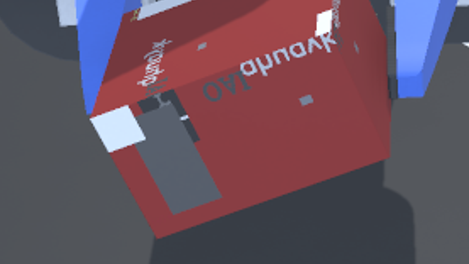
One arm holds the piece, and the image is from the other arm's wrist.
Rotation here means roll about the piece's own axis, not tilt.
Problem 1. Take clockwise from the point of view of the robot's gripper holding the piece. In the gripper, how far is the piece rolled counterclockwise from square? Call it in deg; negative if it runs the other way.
-19
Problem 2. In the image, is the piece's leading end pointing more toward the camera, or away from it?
toward
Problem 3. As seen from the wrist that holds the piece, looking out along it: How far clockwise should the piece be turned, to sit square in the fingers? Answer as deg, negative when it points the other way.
-19
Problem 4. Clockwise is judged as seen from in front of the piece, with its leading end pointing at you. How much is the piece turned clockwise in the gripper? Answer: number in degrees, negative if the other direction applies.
-19
